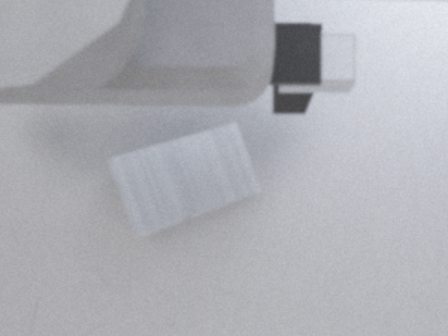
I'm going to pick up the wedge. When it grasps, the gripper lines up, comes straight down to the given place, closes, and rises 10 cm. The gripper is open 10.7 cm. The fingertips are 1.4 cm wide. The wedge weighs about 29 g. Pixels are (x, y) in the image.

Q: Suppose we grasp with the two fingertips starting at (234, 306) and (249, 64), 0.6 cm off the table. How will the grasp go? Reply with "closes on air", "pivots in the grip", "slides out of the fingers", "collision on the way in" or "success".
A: slides out of the fingers
